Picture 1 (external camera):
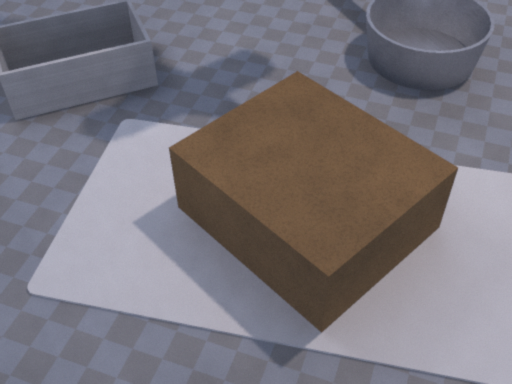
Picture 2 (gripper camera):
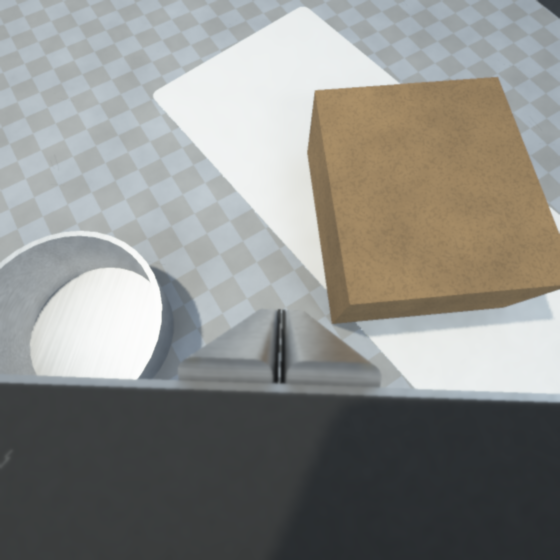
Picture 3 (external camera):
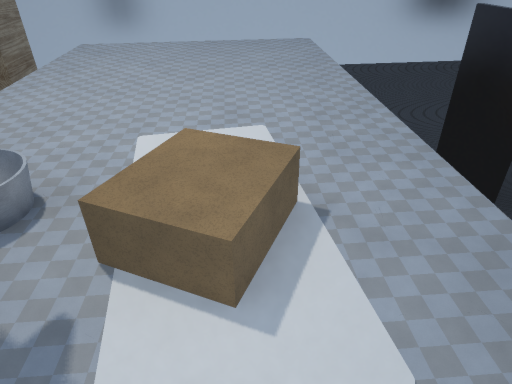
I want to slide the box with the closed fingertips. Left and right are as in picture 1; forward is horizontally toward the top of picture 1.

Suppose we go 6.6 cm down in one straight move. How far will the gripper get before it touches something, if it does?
All the way
